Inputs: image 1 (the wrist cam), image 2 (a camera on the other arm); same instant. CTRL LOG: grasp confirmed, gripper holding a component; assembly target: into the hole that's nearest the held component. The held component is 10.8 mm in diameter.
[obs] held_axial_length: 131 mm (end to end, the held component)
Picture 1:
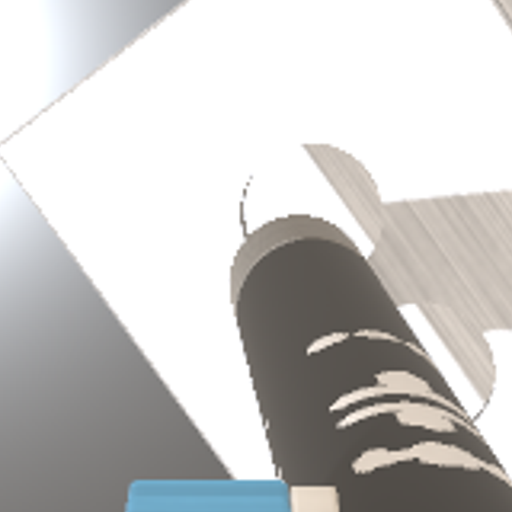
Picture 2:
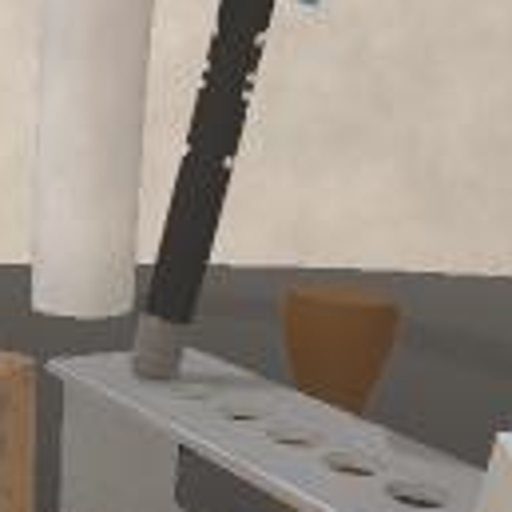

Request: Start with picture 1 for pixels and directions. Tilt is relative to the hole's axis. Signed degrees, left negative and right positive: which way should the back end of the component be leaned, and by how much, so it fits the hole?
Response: -11°

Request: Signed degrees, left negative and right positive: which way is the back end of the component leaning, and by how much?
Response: +11°

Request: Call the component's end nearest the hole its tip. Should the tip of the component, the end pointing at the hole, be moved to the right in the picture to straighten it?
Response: Yes

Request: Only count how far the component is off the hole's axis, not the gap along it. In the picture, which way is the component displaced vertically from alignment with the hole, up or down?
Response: Down

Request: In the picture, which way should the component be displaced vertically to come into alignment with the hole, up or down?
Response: Up

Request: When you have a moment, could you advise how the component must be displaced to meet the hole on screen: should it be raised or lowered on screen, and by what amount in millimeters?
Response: Raised, 5 mm

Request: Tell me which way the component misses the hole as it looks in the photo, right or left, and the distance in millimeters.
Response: Left, 1 millimeter

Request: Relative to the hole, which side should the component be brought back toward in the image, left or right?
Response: Right

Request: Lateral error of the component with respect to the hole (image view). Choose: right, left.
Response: Left
